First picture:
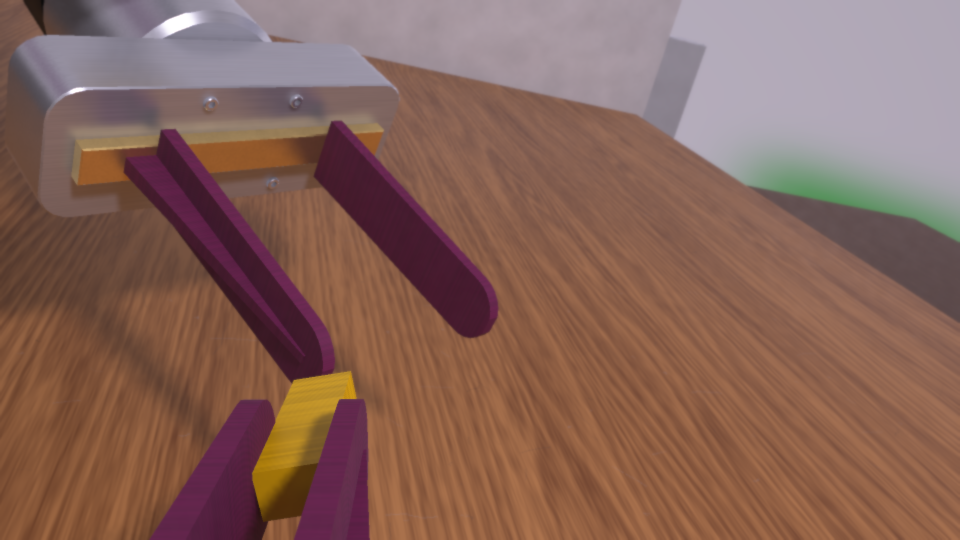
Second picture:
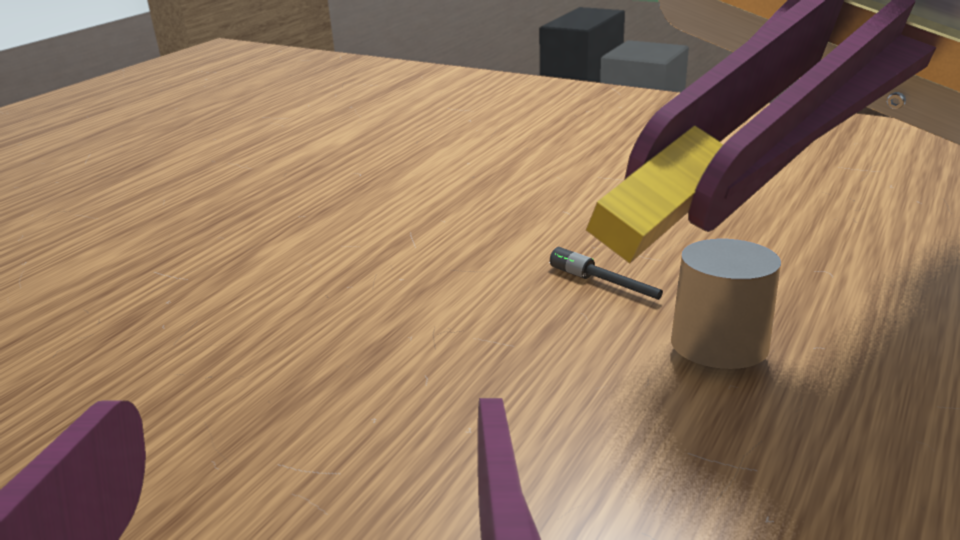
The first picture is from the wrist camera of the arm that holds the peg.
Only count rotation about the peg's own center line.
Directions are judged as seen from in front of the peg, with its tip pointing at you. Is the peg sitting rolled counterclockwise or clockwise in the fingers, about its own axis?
Clockwise
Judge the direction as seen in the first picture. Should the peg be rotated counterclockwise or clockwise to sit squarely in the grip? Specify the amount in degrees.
Clockwise, 9°
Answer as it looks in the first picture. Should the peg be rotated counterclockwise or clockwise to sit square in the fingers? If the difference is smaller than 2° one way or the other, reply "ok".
Clockwise
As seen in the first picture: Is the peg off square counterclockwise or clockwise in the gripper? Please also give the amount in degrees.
Counterclockwise, 9°
